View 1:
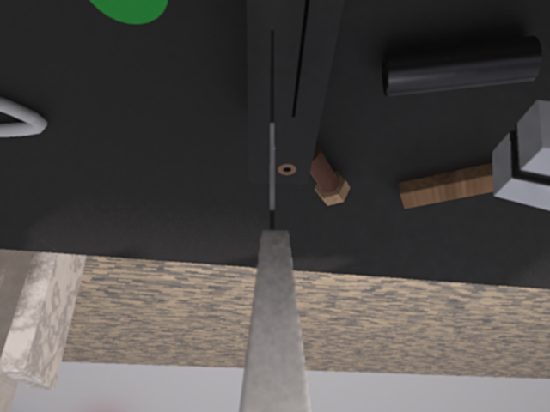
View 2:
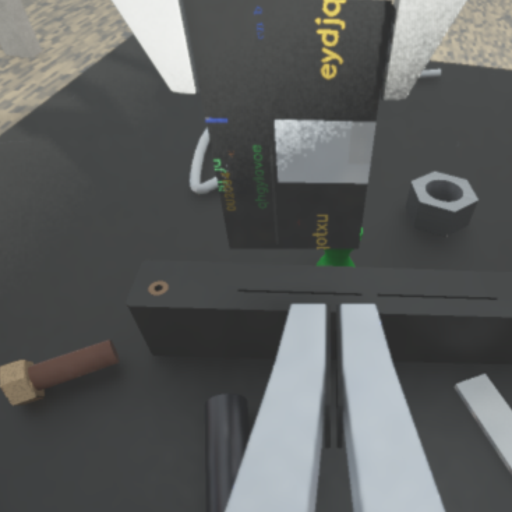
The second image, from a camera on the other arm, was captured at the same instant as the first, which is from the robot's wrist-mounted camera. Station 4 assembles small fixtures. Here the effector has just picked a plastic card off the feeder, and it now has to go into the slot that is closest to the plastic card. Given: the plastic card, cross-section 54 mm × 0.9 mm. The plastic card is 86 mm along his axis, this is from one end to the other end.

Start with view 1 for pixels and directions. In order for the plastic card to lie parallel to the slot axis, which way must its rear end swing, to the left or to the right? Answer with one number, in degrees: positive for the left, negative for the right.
0
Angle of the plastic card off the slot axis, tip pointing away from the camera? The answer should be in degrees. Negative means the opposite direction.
0
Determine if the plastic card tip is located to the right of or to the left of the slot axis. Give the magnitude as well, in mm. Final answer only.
Left, 9 mm
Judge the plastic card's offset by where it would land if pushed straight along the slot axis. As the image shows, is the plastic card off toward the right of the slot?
No
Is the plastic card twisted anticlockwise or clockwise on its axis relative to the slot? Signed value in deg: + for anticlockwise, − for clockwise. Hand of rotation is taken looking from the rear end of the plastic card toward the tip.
3
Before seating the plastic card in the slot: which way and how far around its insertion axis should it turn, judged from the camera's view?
clockwise 3°
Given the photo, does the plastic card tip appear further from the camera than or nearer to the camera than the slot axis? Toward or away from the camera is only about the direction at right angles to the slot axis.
Further
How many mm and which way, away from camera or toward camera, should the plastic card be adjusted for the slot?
2 mm toward the camera.
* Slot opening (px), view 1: (300, 60)
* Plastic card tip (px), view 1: (272, 104)
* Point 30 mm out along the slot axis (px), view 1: (303, 130)
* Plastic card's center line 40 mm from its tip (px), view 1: (272, 215)
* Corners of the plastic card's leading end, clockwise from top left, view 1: (270, 34), (274, 34), (274, 154), (271, 154)
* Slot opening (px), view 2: (300, 292)
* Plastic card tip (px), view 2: (294, 248)
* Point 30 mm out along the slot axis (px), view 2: (299, 239)
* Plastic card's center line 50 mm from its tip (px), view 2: (292, 132)
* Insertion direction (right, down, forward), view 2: [-0.05, 0.63, 0.78]
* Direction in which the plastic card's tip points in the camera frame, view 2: [-0.05, 0.63, 0.78]
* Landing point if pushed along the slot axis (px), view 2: (295, 277)
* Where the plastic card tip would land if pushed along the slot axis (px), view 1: (272, 65)
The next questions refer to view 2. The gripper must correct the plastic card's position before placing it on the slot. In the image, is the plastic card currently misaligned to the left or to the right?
To the left
